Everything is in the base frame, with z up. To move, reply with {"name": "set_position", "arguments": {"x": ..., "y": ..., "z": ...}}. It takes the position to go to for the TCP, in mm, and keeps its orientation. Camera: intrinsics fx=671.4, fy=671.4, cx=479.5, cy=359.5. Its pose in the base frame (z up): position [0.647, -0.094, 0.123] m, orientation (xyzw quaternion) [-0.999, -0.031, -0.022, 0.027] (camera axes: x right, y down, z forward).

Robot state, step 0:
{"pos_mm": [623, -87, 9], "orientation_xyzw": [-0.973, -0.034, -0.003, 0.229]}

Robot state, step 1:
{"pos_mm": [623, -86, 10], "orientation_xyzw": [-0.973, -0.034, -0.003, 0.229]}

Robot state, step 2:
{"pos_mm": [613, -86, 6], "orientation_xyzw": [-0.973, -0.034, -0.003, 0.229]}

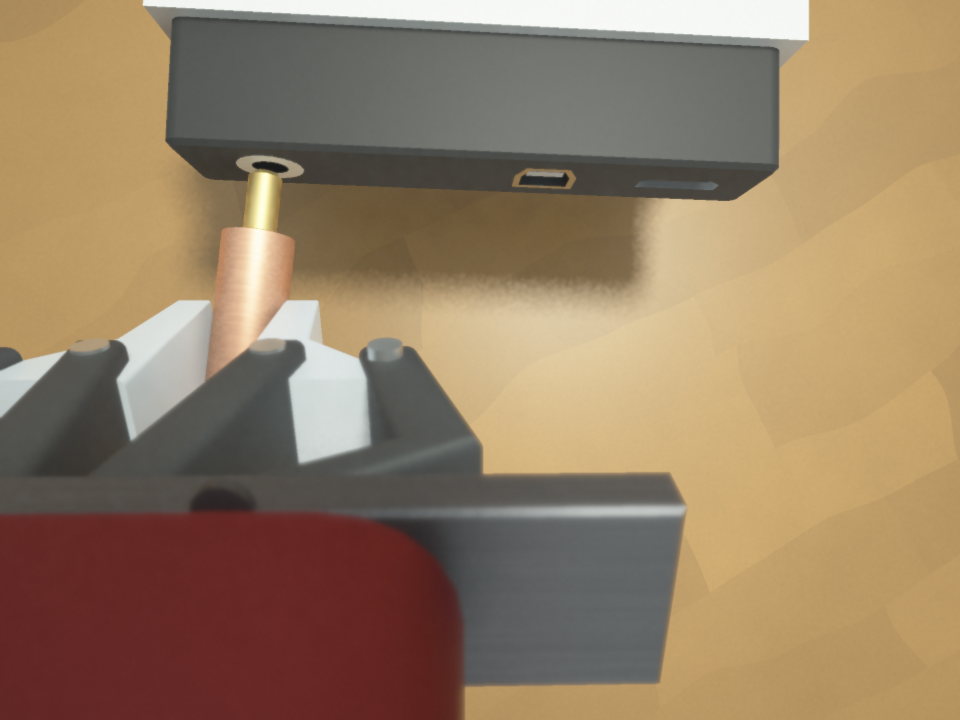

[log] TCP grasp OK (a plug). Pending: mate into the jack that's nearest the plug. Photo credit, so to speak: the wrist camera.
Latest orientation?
[-0.973, -0.034, -0.003, 0.229]

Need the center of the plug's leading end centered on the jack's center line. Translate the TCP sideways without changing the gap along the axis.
{"name": "set_position", "arguments": {"x": 613, "y": -86, "z": 5}}

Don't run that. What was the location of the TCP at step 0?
[623, -87, 9]
